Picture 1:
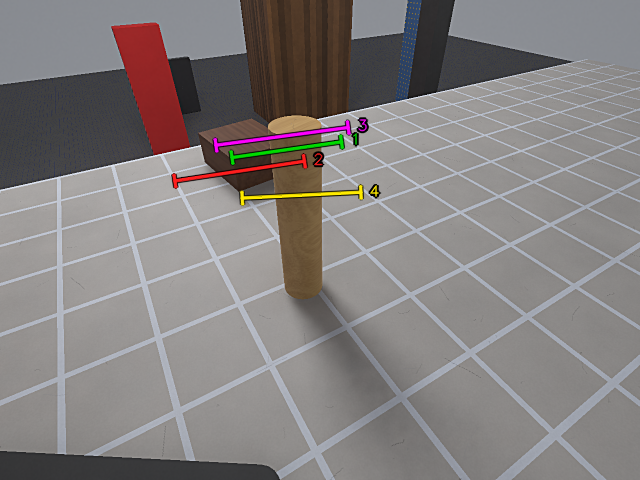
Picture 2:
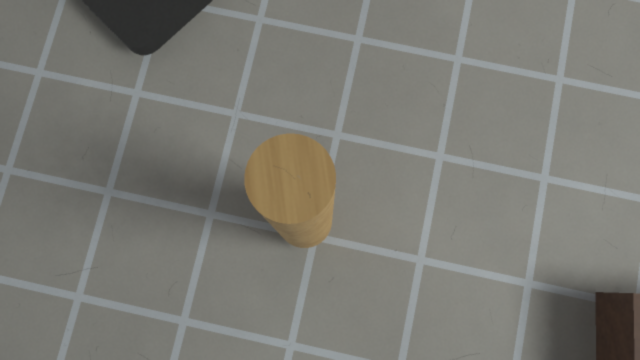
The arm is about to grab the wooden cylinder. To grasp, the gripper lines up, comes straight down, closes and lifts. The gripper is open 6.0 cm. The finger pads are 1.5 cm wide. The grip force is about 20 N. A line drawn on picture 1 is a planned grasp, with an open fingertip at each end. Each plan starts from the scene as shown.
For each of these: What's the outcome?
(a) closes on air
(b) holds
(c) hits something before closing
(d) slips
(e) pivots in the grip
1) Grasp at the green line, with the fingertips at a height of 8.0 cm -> a
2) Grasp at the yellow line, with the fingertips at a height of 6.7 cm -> b
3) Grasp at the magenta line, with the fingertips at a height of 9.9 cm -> b
